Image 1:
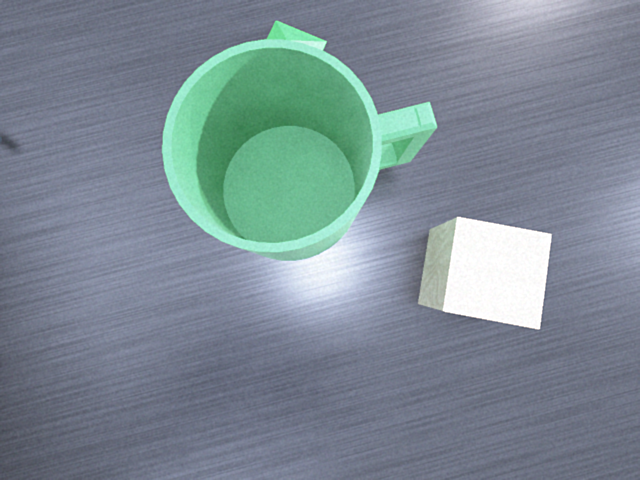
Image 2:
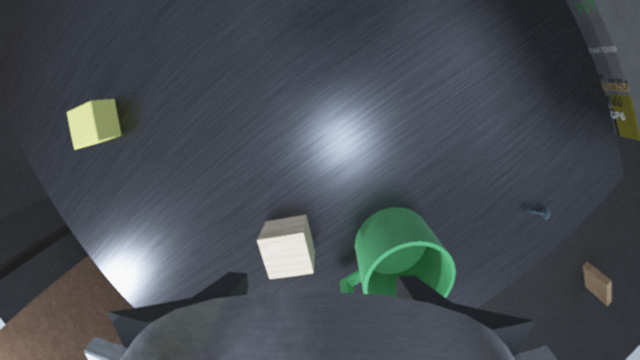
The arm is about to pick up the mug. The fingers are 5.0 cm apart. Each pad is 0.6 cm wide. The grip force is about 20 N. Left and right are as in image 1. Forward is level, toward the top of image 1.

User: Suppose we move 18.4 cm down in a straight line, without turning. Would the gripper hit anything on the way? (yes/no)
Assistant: no
